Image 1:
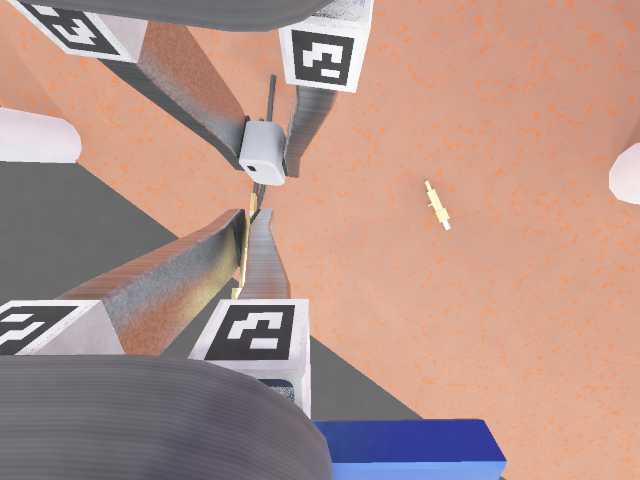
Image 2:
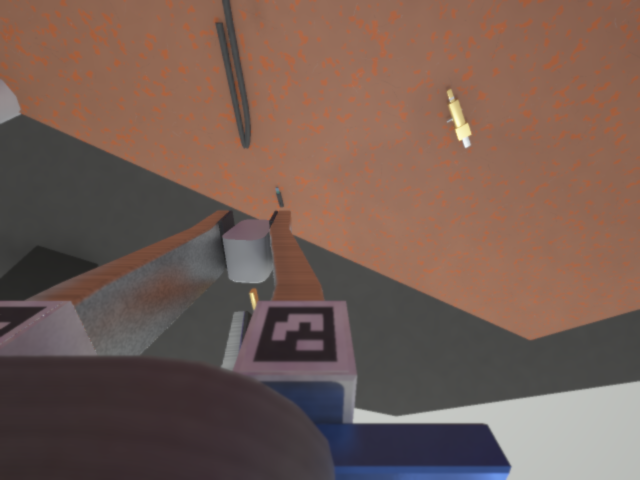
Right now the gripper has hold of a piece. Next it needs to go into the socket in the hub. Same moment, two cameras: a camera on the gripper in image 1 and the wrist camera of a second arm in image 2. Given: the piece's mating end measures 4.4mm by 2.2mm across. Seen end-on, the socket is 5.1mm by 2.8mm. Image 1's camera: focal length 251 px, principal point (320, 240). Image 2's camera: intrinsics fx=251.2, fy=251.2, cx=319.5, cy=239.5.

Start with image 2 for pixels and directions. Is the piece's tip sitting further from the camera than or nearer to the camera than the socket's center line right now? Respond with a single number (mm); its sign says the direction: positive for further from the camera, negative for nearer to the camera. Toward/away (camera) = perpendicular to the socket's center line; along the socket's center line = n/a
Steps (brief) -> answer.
Image 2: tip at (252, 290), socket at (243, 275)
Image 1: tip at (254, 195), socket at (251, 168)
Let g be the gap along the axis, d the offset away from image 2's camera, and s the offset to the right in image 2
s ≈ 3.2 mm
In image 2 it looks 8.0 mm out along the axis: 0.88 g - 0.48 d + 0.01 s = 8.0
In image 1 it looks 11.7 mm out along the axis: 0.93 g + 0.38 d + 0.01 s = 11.7
Solving: g = 11.1 mm, d = 3.7 mm
Answer: 3.7
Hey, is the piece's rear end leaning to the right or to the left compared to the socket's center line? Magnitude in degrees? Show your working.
Tip at (252, 290)
10 mm back along its center line: (256, 308)
If it were straight, that would be at (254, 307)
The difference has a component of 1.9 px to the right
At about 2.12 px/mm, that's 1.9 / 2.12 = 0.9 mm
Its rear end leans asin(0.9 / 10) = 5° that way, so its tip points to the left
Answer: 5° right
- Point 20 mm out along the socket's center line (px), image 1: (244, 209)
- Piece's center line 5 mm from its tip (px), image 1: (253, 204)
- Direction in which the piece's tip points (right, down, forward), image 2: [-0.13, -0.95, -0.28]
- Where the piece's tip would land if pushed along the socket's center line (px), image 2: (250, 270)
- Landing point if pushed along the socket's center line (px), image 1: (258, 173)
